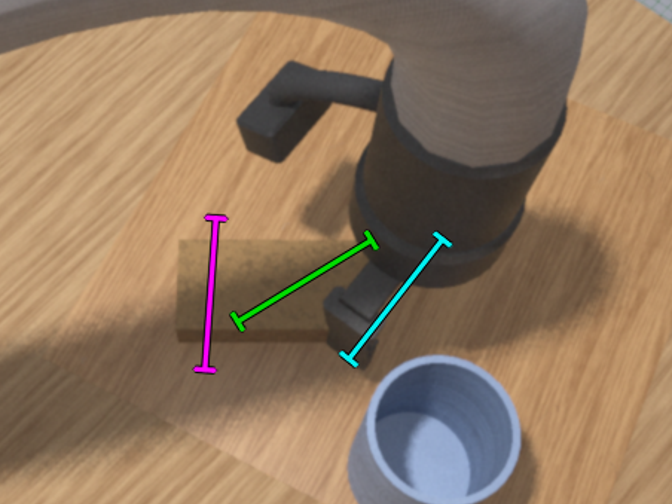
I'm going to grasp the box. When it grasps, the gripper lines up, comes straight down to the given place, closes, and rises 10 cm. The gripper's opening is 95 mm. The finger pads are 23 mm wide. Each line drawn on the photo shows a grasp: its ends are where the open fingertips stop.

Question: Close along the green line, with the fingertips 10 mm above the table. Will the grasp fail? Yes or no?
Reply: Yes
